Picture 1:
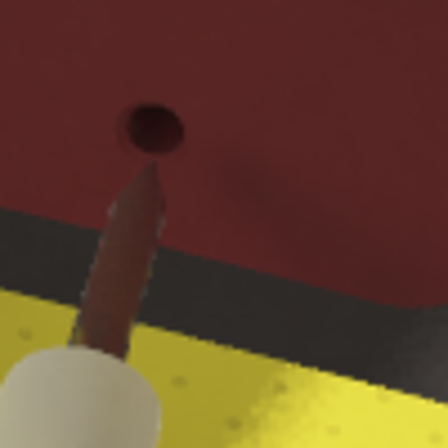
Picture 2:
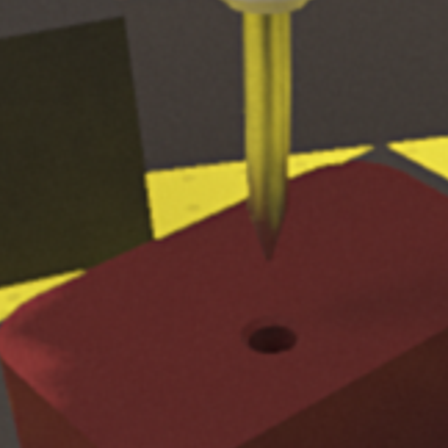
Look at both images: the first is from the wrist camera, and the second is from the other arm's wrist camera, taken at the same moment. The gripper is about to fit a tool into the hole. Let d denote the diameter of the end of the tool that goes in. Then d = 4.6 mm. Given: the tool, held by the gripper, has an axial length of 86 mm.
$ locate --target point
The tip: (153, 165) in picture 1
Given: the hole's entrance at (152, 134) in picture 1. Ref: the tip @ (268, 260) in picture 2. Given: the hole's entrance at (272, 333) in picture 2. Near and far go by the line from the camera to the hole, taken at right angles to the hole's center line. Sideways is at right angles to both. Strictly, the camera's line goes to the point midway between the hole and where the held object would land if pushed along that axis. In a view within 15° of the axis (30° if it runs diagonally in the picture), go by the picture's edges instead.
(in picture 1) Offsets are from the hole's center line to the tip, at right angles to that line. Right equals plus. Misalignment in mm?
1.3 mm

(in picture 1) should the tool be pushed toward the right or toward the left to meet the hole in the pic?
toward the left

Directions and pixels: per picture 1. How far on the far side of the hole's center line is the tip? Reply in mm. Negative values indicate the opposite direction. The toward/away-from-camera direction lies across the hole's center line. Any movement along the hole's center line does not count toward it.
-2.7
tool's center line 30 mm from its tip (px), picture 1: (87, 386)
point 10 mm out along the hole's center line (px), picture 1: (124, 190)
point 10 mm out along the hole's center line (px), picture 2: (266, 262)
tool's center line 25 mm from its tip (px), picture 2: (266, 52)
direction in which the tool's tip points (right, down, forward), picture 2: [-0.01, 0.84, 0.54]
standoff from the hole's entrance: 8.3 mm
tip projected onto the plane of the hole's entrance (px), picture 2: (273, 318)
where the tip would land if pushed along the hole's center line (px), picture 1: (175, 119)
